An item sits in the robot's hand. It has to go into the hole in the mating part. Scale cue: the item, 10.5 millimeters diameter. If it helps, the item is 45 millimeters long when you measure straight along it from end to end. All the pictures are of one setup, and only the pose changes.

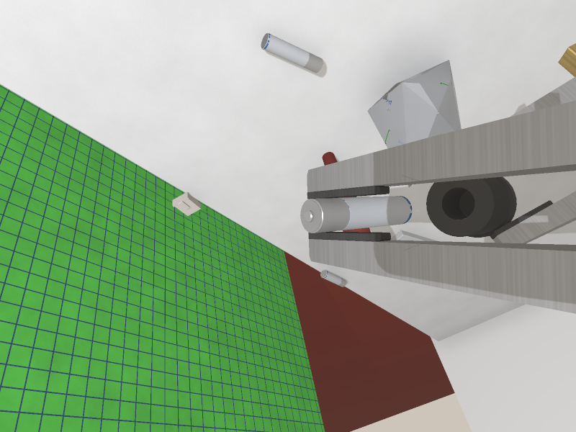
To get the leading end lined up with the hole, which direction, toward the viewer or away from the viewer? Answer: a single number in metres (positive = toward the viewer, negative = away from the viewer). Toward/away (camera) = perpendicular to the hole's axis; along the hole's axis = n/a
0.012
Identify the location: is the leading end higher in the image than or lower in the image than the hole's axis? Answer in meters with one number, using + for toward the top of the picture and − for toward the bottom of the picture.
-0.002
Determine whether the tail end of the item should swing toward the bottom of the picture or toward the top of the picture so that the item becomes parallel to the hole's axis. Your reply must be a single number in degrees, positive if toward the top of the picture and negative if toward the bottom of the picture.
2

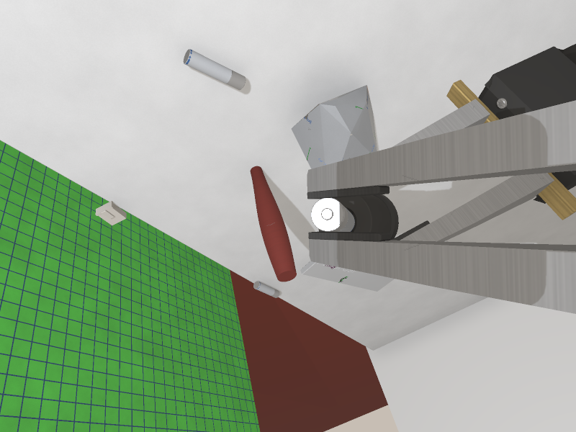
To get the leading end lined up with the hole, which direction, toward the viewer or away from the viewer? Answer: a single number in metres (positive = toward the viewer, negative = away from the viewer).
-0.002
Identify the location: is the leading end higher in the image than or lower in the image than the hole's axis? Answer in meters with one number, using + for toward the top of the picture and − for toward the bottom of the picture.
0.000
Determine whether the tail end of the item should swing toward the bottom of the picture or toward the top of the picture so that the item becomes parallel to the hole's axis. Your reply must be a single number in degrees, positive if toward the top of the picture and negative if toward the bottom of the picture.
-3

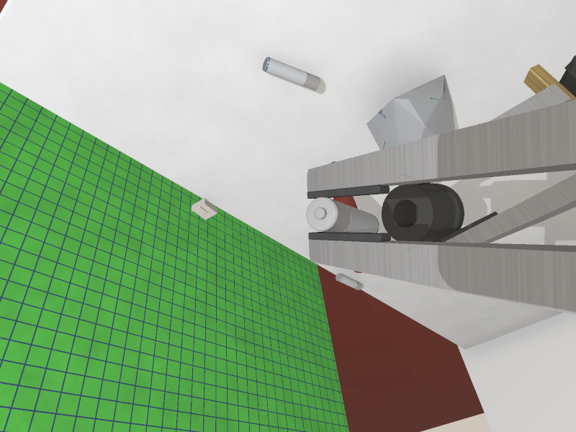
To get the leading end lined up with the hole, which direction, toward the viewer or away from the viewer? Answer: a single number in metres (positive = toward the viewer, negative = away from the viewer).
0.000
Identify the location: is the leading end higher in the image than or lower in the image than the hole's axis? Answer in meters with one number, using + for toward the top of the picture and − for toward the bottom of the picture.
-0.005
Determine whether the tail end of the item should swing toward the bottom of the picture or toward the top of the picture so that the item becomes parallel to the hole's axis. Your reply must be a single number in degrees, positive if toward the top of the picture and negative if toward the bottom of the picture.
-6

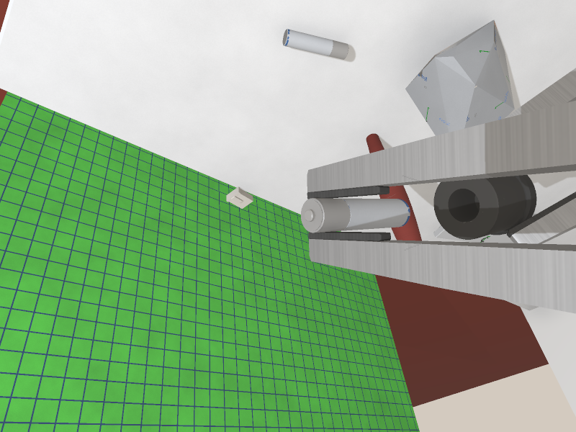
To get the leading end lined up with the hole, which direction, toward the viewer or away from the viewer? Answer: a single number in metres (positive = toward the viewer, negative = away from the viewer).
0.013
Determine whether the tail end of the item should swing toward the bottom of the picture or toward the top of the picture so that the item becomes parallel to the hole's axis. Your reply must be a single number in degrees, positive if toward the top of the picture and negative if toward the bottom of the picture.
-5

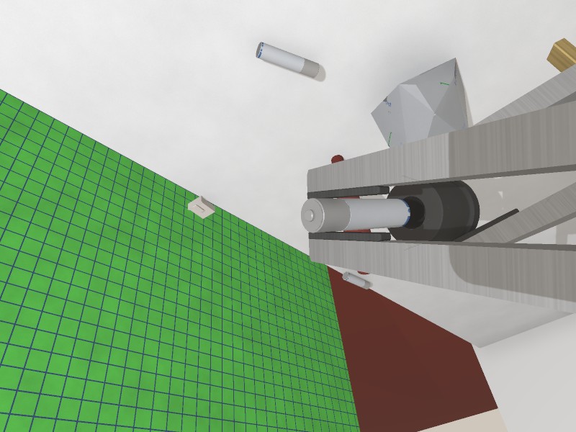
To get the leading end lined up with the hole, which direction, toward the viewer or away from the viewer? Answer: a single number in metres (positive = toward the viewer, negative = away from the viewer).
0.000
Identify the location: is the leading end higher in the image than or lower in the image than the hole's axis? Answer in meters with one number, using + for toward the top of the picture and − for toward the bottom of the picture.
0.000
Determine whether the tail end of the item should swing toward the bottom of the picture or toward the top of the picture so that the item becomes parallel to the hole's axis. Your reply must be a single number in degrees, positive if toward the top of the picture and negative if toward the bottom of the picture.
0

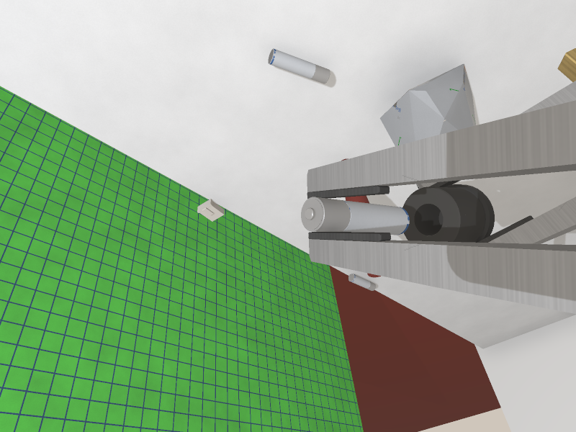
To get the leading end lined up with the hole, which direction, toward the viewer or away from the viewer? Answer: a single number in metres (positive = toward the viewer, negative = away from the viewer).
0.002
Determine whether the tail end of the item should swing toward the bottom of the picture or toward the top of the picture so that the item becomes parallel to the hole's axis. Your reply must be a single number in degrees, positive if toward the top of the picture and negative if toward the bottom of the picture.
-4

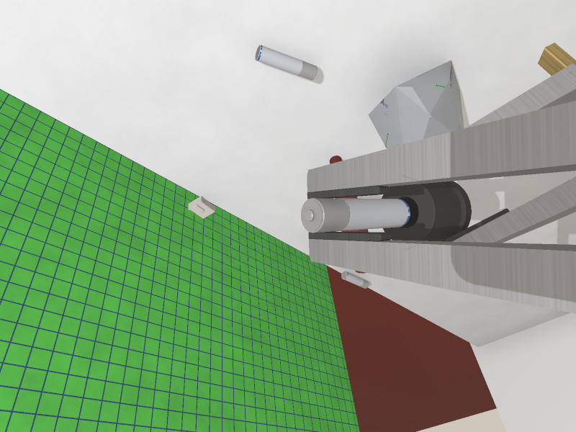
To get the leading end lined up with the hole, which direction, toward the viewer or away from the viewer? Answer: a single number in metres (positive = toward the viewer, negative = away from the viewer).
-0.005
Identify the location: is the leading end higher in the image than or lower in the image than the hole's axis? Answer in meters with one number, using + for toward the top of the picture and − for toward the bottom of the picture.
0.000
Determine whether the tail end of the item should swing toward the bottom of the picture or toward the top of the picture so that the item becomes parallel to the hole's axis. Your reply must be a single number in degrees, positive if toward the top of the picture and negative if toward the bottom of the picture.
0
